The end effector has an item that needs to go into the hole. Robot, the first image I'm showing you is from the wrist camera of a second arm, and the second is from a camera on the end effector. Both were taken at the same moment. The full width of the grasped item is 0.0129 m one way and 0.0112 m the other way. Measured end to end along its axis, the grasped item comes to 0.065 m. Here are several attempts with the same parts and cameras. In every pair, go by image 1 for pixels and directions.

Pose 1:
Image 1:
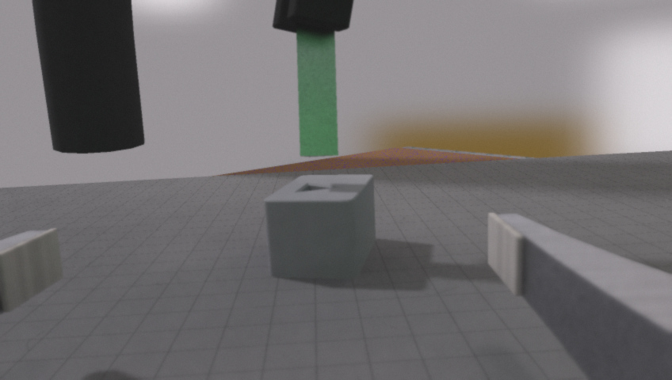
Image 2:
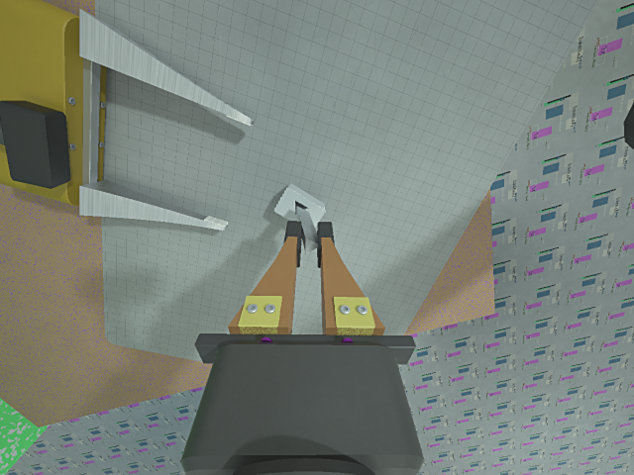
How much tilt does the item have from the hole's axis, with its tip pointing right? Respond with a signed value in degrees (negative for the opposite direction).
-2

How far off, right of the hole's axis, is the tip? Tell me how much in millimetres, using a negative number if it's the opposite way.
+1
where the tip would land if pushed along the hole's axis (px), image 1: (317, 185)
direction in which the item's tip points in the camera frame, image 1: [0.03, 1.00, 0.03]
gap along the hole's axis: 10 mm

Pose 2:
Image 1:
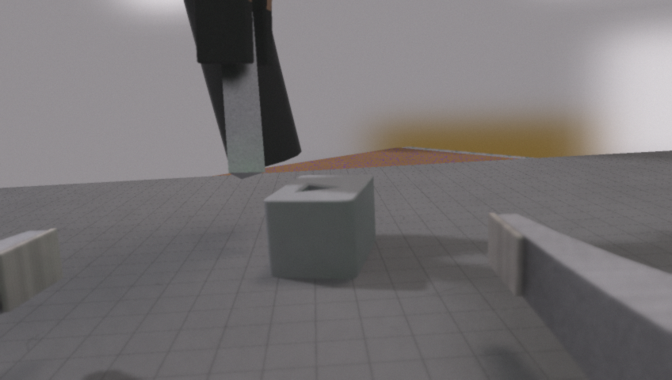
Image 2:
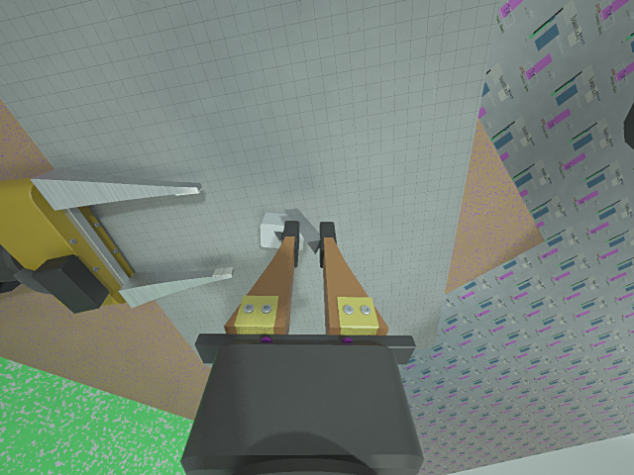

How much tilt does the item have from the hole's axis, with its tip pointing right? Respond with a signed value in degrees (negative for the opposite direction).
+1

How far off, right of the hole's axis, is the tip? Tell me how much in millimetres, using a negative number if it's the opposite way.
-23
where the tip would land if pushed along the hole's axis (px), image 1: (245, 182)
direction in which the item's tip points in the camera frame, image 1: [0.10, 0.98, -0.17]
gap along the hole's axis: 3 mm

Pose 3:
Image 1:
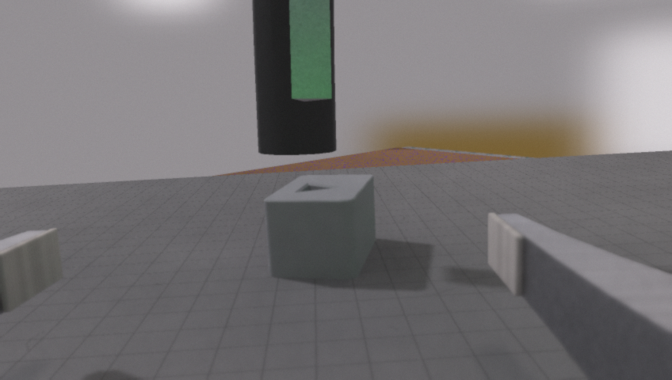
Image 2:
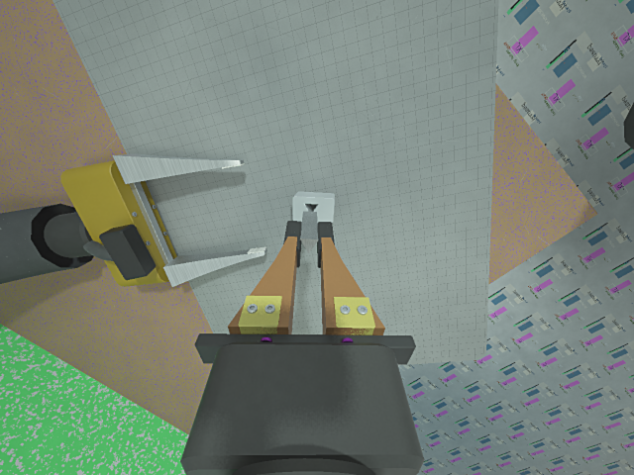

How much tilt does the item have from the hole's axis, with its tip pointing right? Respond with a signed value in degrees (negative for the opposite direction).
-2

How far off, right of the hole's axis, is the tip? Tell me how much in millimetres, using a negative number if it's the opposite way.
0
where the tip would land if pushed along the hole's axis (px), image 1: (314, 186)
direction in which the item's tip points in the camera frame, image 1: [0.02, 1.00, 0.08]
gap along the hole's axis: 28 mm

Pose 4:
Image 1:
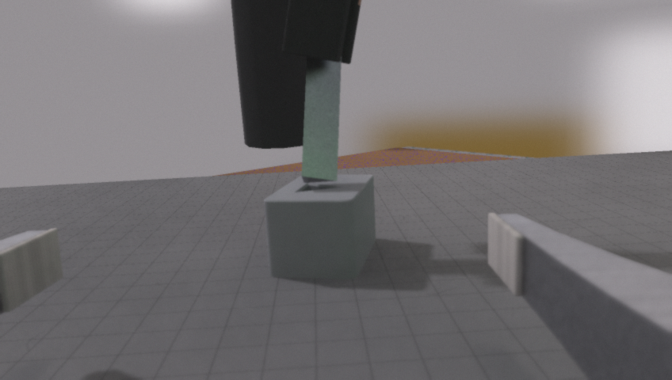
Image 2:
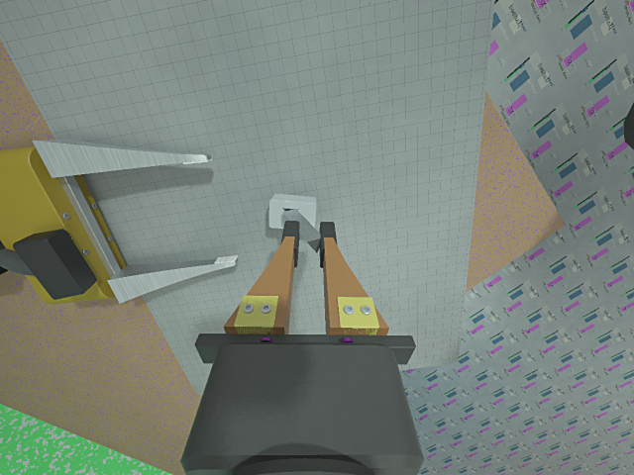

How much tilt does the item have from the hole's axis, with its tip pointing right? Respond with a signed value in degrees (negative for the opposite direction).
-6

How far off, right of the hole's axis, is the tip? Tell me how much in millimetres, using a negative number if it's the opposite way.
0
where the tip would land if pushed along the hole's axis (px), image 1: (314, 187)
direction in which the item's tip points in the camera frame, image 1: [-0.03, 0.99, -0.16]
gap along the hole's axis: 2 mm

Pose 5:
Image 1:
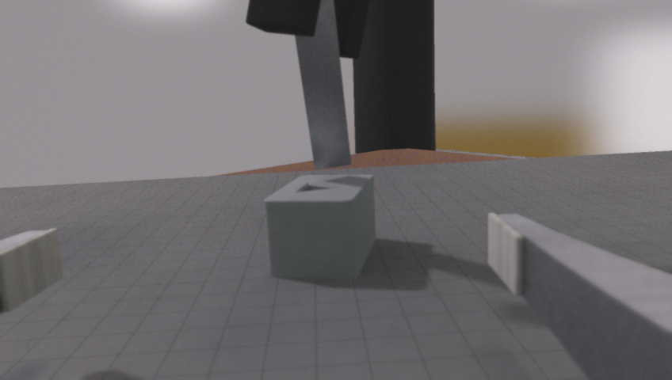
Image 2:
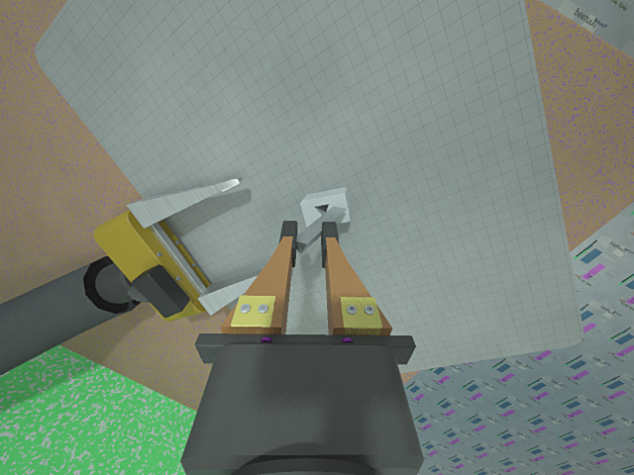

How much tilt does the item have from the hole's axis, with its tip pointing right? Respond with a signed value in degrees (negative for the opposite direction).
+4

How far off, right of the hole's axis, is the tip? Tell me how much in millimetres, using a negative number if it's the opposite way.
+6
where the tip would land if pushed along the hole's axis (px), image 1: (332, 178)
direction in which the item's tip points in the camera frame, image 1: [0.11, 0.85, 0.52]
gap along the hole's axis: 6 mm

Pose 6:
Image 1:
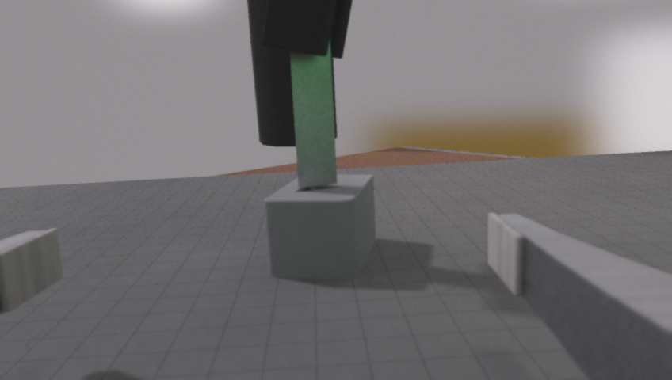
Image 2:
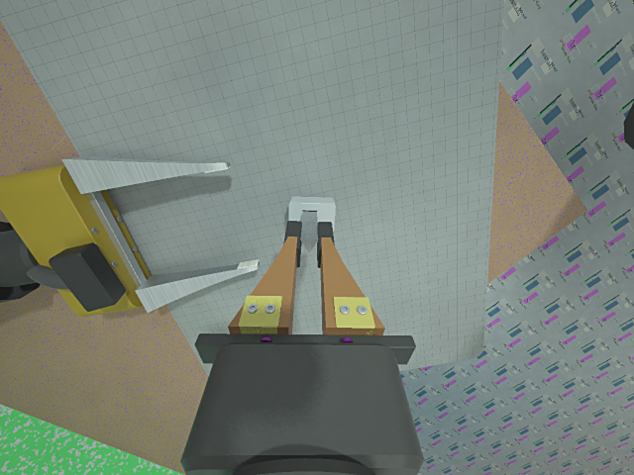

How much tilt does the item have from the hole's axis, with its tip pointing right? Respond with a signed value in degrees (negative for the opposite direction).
0

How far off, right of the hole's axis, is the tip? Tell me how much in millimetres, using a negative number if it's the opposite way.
0
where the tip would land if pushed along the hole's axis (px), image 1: (315, 187)
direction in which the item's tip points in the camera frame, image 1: [0.05, 0.98, 0.19]
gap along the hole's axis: 1 mm
